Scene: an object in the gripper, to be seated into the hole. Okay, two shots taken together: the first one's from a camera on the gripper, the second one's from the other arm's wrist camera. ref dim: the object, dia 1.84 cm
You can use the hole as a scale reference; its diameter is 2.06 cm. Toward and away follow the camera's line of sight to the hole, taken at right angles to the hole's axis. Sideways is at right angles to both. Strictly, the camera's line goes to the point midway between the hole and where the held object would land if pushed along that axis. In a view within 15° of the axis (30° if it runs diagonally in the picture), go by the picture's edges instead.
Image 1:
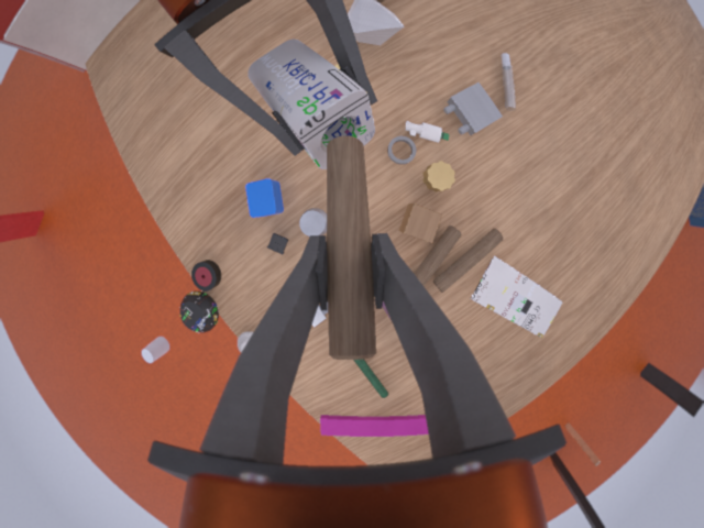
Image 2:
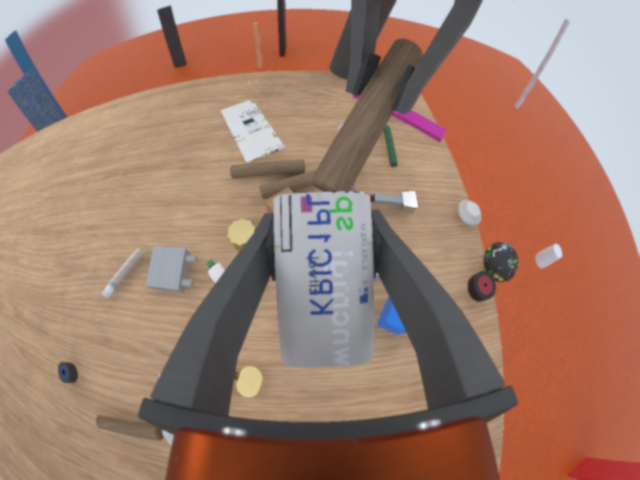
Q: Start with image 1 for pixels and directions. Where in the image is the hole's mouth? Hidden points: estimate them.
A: [341, 135]
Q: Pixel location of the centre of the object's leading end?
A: [345, 145]
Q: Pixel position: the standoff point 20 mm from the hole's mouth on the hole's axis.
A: [364, 160]
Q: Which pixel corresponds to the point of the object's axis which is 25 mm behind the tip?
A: [346, 188]
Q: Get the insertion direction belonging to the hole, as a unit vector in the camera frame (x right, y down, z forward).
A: [-0.55, -0.79, 0.25]
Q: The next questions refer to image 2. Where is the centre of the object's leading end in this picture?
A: [326, 191]
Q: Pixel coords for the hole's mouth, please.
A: [322, 203]
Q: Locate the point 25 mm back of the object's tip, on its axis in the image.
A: [351, 147]
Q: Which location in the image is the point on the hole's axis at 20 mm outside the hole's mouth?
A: [321, 162]
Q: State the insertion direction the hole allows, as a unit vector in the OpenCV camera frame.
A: [0.03, 1.00, -0.06]
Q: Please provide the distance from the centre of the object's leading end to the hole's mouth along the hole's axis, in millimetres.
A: 5.7 mm
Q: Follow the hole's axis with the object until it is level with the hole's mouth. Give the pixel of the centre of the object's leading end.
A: [327, 204]
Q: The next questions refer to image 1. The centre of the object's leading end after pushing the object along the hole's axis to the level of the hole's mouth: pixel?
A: [338, 138]
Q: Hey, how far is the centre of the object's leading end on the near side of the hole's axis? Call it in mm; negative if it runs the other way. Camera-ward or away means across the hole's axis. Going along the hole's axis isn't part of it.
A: -0.9
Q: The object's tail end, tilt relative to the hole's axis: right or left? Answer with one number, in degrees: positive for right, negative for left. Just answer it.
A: -29.0
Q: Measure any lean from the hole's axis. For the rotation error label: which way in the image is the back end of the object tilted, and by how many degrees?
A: Left, 29.0°
